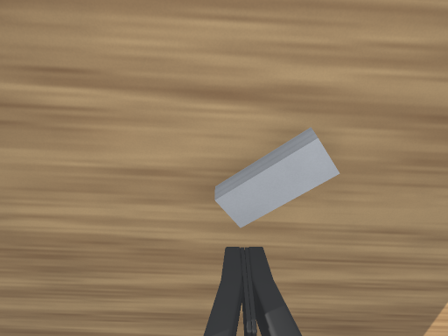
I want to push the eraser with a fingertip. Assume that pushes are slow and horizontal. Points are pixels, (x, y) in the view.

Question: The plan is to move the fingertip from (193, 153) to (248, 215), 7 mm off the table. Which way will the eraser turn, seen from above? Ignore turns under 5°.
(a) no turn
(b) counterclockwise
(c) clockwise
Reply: b
